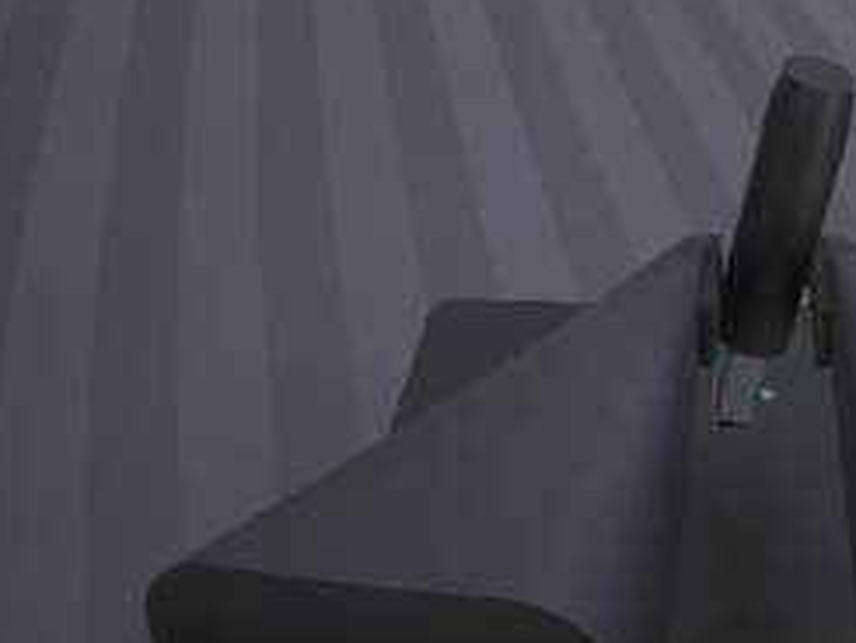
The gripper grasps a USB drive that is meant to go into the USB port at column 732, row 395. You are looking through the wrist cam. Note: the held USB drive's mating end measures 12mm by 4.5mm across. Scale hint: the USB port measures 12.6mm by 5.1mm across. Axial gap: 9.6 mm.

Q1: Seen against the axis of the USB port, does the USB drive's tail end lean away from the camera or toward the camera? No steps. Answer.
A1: away
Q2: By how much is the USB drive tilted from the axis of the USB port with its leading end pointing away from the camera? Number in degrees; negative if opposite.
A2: -12
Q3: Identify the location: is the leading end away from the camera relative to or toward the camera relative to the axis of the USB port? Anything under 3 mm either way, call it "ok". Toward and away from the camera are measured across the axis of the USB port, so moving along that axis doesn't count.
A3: toward
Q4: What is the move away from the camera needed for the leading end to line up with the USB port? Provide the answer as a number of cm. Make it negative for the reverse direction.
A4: 0.9
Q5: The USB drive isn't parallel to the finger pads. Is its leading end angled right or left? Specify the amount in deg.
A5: left, 13°
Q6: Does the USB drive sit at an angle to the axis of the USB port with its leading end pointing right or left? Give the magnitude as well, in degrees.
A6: left, 14°
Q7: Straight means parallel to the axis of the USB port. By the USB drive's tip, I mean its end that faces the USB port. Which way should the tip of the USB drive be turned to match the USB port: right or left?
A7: Right
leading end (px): x=731, y=398
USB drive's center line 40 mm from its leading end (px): x=800, y=145
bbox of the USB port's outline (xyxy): [714, 367, 749, 425]
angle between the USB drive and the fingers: 82°
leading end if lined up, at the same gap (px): x=731, y=352
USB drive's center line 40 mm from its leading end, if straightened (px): x=725, y=170
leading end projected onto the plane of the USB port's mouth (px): x=732, y=441
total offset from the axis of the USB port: 0.9 cm
